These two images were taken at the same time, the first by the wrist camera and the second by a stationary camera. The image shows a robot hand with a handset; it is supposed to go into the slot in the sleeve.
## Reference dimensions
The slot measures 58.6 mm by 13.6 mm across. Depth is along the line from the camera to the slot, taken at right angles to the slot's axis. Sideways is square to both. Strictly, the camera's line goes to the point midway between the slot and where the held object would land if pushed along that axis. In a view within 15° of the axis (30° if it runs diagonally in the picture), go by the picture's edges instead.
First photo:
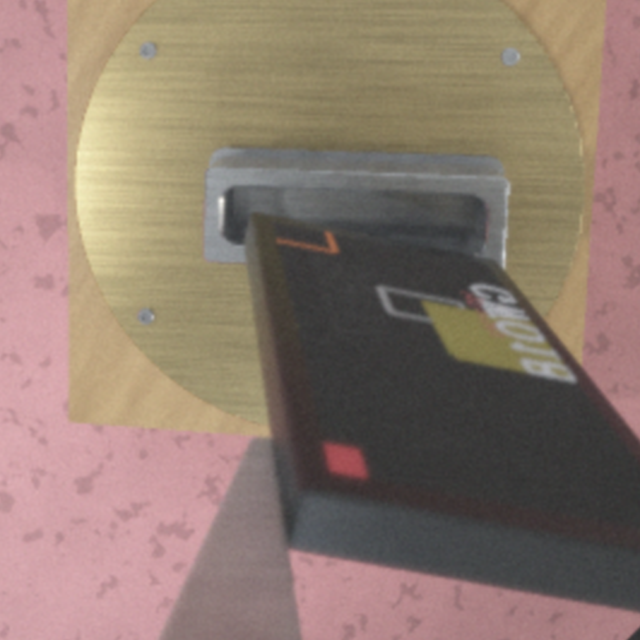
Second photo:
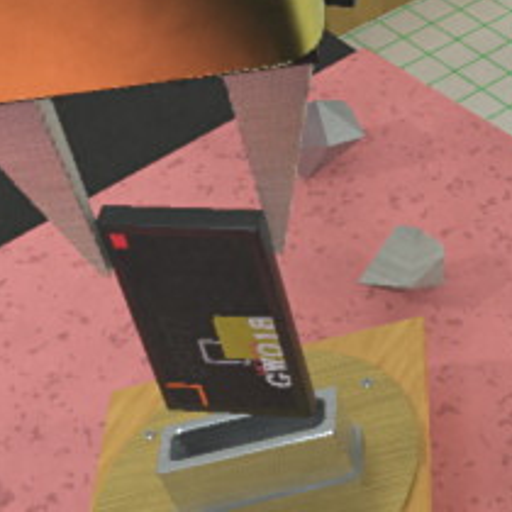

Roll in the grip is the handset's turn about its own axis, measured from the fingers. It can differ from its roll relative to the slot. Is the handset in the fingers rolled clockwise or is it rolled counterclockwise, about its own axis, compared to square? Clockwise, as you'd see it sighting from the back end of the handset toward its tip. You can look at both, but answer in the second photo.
Clockwise
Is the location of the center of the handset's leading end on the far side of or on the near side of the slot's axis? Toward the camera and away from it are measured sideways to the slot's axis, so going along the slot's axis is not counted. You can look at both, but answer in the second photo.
Near side
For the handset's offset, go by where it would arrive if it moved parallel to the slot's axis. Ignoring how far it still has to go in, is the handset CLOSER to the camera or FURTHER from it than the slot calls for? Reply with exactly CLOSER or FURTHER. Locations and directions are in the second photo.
CLOSER
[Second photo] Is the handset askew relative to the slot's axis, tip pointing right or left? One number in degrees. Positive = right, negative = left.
-5
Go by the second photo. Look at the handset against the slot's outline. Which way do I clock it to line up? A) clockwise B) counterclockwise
B
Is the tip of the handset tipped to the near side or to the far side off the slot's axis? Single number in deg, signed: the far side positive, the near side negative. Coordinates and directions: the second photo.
11
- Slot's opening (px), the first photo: (351, 221)
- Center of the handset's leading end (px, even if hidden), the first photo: (371, 253)
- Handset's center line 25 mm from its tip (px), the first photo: (393, 300)
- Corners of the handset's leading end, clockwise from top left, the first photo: (252, 212), (496, 261), (486, 292), (245, 245)
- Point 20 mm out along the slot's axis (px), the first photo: (351, 237)
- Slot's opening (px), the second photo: (246, 429)
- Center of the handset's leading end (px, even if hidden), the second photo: (241, 404)
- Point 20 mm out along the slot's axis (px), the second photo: (227, 391)
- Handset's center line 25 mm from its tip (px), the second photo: (227, 362)
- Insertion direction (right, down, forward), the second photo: [0.27, 0.82, 0.50]
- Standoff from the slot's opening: 15.8 mm
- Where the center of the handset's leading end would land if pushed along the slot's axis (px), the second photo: (256, 434)
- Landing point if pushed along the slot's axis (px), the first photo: (370, 239)
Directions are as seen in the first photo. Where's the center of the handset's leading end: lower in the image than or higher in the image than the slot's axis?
Lower
